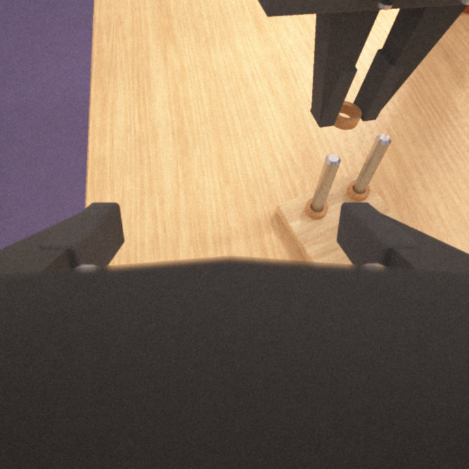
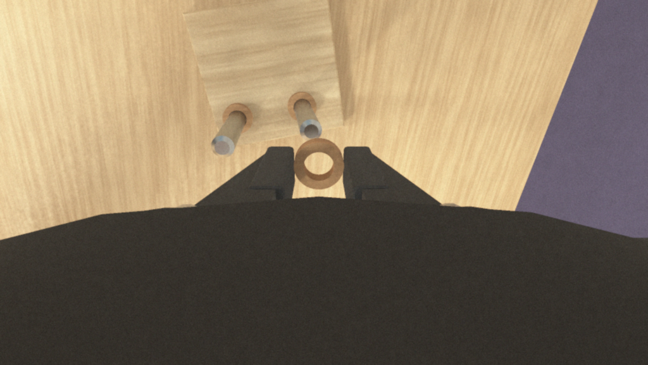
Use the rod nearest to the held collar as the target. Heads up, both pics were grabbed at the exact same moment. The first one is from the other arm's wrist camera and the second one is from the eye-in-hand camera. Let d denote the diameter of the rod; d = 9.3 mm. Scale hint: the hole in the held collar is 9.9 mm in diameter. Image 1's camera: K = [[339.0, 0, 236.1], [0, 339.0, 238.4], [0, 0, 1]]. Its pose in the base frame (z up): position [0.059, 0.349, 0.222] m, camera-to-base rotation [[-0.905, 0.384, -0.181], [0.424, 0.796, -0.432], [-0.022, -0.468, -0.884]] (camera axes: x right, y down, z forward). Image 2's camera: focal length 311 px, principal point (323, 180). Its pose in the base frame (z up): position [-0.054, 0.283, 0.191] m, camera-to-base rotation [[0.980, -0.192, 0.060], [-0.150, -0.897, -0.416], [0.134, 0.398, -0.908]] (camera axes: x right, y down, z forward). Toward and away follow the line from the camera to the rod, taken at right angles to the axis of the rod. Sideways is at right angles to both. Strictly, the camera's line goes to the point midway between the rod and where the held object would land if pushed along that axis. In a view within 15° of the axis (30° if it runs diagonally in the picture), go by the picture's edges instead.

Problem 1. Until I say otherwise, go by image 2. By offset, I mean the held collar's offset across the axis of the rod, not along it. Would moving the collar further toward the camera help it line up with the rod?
Yes
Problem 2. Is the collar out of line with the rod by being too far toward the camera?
No
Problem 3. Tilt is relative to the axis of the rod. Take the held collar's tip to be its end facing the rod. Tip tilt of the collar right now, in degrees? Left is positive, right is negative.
-6.5°
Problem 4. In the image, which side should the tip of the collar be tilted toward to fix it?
Left
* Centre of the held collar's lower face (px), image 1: (342, 119)
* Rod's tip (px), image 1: (333, 157)
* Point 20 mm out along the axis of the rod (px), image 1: (342, 132)
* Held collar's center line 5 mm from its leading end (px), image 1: (345, 111)
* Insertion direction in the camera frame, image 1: [0.02, 0.47, 0.88]
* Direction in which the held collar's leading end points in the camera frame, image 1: [-0.09, 0.50, 0.86]
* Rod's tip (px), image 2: (311, 131)
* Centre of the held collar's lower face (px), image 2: (318, 161)
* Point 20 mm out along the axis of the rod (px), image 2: (316, 146)
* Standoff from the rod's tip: 26 mm
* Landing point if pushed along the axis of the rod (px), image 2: (311, 139)
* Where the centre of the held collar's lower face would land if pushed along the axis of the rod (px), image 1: (331, 153)
